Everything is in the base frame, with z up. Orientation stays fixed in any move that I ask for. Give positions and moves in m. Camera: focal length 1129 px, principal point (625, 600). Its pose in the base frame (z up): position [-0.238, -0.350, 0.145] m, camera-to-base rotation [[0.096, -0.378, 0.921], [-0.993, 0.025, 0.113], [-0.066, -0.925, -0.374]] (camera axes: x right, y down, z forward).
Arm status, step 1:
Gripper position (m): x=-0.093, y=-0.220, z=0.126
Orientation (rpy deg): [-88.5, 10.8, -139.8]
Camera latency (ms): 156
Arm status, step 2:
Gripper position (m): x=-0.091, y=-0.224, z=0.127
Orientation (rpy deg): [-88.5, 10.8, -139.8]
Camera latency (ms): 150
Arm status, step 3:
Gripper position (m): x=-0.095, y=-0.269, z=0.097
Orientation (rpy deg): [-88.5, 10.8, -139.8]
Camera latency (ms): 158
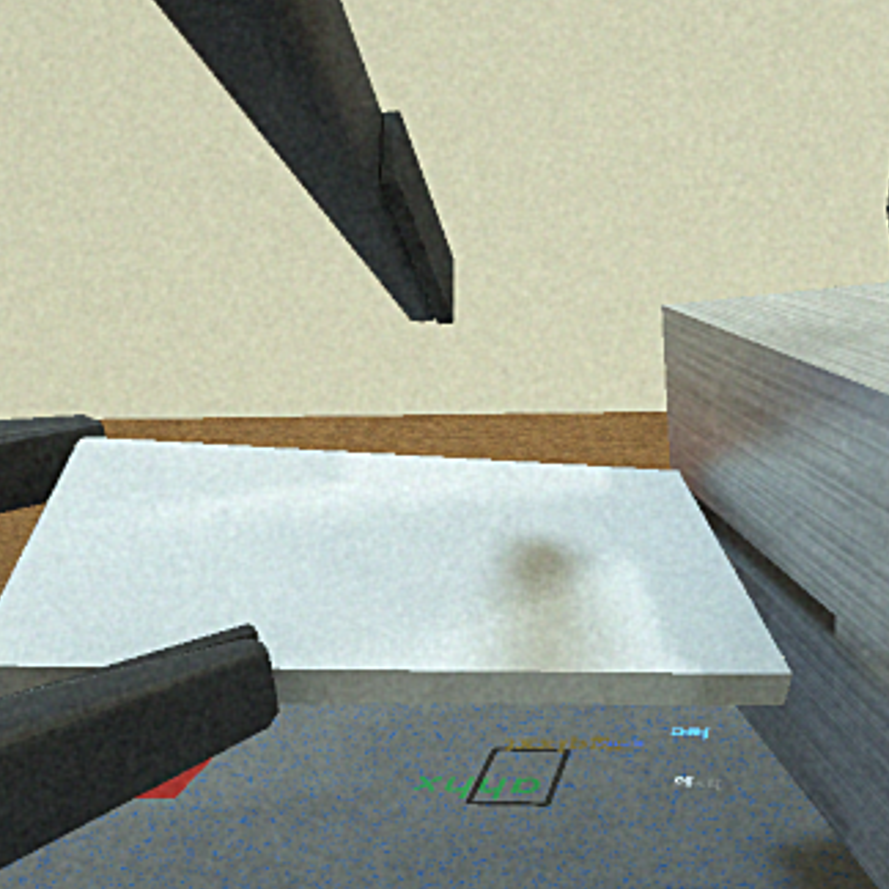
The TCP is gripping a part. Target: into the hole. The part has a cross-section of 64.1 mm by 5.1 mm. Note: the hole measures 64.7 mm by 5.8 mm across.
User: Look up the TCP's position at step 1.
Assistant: x=-0.093, y=-0.220, z=0.126
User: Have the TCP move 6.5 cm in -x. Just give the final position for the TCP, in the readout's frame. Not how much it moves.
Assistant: x=-0.160, y=-0.269, z=0.097
